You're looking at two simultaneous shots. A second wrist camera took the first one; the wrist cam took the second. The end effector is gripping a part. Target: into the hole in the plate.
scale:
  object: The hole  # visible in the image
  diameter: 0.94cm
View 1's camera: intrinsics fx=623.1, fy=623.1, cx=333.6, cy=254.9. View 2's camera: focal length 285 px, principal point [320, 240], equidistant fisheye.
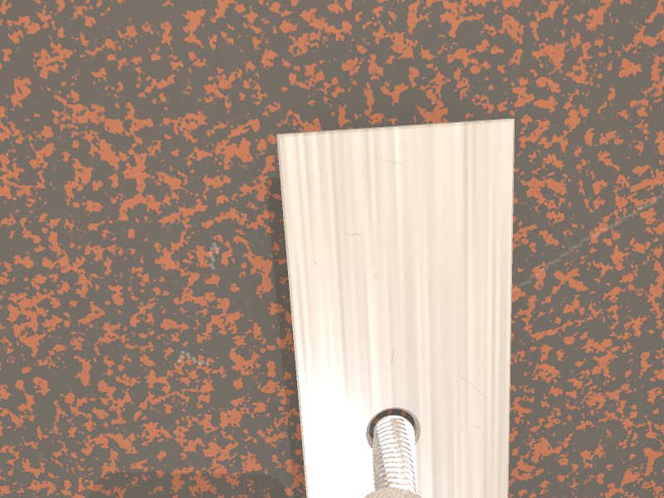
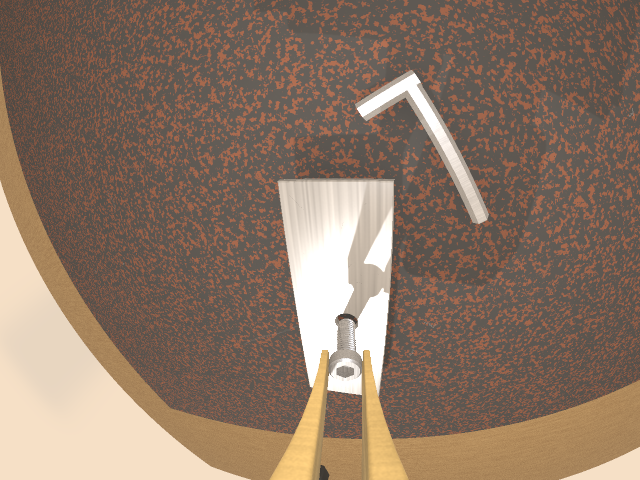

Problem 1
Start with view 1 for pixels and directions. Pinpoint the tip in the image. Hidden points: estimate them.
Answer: [394, 431]
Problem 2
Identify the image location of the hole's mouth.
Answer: [393, 432]
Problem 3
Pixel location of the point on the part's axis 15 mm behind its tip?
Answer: [393, 485]
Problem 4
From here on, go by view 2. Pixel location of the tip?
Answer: [346, 325]
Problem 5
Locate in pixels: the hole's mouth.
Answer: [346, 322]
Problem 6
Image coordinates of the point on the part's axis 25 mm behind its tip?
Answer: [345, 365]
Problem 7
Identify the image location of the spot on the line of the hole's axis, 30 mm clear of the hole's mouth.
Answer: [330, 376]
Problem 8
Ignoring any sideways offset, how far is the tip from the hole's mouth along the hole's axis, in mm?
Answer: 0.9 mm
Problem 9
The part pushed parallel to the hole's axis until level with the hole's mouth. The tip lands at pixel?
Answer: [346, 323]
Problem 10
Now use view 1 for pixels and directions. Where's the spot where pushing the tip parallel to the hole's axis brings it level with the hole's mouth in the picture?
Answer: [393, 428]
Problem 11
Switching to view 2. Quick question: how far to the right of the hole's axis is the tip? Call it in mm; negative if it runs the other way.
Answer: 0.2
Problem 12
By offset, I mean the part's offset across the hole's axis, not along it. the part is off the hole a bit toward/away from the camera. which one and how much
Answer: away, 0.8 mm
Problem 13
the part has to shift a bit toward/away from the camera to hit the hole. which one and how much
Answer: toward, 0.8 mm
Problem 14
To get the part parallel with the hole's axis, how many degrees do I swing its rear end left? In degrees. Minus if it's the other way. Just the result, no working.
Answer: 8.8
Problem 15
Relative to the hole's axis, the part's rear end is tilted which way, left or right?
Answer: right
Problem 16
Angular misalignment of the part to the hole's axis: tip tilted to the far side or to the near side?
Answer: far side
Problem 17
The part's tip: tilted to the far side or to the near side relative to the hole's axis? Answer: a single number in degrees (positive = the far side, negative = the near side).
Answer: 7.6
